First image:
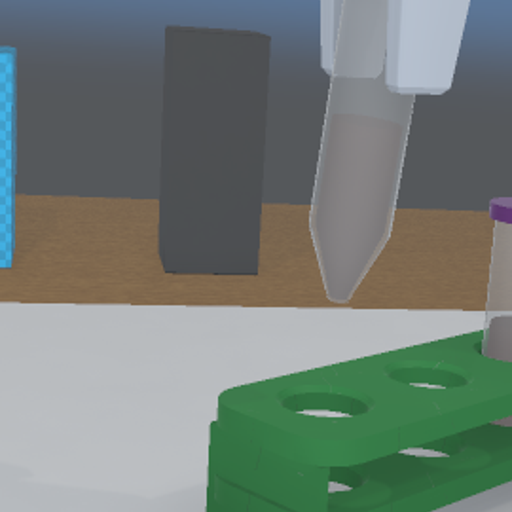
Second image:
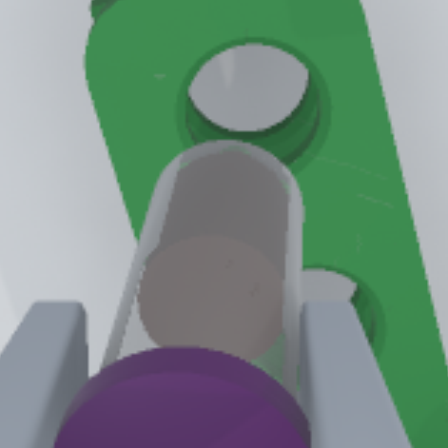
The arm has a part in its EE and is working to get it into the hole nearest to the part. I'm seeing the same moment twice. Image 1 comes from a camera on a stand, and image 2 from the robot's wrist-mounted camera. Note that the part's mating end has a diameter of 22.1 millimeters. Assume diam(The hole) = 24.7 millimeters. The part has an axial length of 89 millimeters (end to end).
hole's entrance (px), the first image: (325, 400)
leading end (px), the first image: (337, 299)
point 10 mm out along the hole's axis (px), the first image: (327, 366)
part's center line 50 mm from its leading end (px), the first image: (367, 118)
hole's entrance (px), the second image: (253, 113)
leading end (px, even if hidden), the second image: (235, 161)
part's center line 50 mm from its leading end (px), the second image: (211, 307)
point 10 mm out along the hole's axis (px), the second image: (256, 130)
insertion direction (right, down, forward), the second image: [-0.04, -0.34, 0.94]
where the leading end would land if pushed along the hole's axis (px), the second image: (229, 108)
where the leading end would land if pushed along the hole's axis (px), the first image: (330, 405)
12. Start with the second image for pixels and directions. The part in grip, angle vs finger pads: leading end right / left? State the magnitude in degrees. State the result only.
right, 3.0°
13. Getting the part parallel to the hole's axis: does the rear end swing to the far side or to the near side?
near side
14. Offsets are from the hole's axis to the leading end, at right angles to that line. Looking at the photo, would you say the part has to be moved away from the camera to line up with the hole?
Yes
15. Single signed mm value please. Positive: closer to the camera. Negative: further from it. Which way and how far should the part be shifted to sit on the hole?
-1.6
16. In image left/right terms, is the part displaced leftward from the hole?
Yes
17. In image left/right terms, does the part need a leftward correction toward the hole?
No
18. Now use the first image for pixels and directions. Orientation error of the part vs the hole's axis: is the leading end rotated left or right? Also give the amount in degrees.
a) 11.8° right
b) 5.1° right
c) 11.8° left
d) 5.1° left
d
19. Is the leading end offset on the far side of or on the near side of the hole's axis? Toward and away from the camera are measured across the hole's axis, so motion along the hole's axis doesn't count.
near side
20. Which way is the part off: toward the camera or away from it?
Toward the camera, 4.2 mm.
